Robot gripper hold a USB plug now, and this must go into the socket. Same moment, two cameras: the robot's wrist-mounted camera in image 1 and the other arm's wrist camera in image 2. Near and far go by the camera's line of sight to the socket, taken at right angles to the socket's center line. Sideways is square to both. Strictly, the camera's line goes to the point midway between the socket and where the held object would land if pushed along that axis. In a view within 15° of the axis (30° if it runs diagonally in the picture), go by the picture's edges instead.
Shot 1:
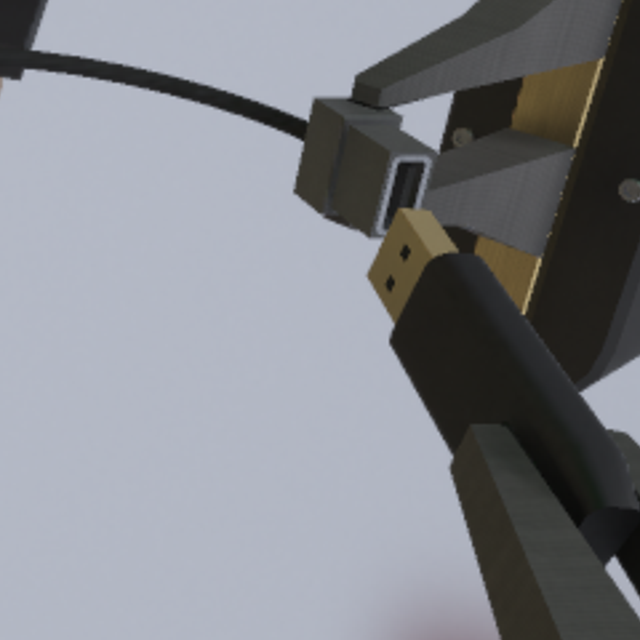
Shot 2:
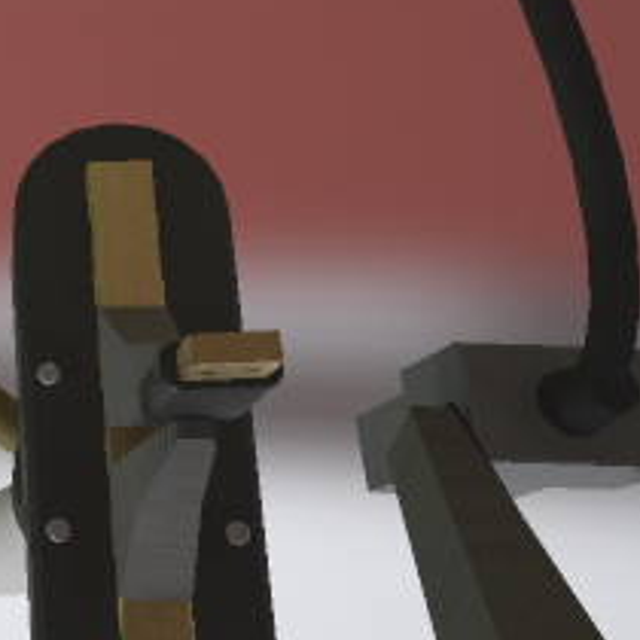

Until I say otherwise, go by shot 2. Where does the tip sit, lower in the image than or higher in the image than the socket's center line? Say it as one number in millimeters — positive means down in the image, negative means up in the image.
-21.4

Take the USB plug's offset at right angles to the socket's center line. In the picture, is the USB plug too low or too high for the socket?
It's too high in the picture.

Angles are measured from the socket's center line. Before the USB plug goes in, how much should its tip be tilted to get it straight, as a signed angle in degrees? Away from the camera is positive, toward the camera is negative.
+14.0°

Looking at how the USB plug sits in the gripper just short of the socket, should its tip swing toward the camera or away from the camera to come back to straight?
Its tip should swing 14.0° away from the camera.
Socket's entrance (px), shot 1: [403, 196]
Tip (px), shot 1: [397, 243]
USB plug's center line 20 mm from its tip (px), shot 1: [461, 344]
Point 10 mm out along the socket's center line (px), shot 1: [438, 220]
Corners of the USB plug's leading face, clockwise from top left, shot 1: [398, 206], [430, 209], [396, 278], [365, 275]
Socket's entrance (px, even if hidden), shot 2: [434, 457]
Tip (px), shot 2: [235, 348]
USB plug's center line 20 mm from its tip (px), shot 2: [213, 373]
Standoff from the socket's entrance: 31.5 mm
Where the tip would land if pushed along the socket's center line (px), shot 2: [341, 271]
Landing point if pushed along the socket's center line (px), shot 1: [289, 159]
